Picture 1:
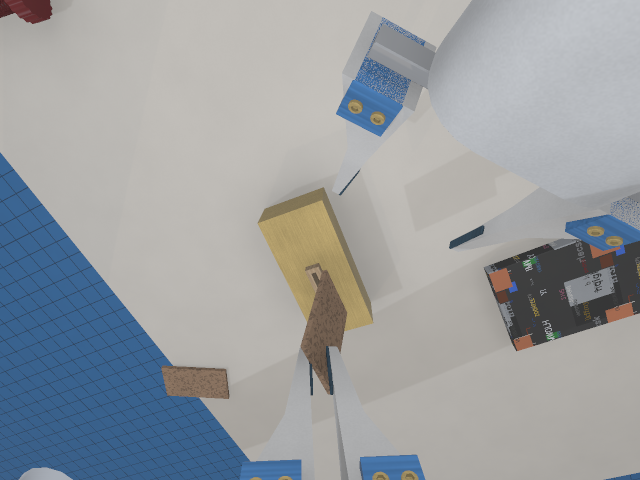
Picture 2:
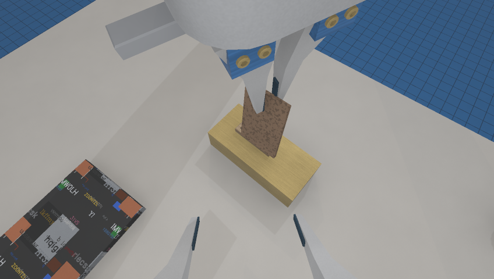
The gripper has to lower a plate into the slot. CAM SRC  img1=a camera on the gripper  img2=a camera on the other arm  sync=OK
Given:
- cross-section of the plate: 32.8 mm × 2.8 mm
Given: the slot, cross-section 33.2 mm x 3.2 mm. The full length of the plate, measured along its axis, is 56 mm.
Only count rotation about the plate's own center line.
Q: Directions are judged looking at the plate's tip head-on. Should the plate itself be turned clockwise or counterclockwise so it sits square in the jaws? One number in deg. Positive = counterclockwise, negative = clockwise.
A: 24
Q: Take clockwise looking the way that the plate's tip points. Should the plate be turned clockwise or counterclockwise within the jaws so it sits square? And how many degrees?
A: 24 deg clockwise
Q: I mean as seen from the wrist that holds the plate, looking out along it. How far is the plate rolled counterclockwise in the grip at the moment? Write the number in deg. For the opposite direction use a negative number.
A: 24
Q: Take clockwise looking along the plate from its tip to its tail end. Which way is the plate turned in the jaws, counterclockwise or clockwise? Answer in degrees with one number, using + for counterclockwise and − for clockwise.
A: -24
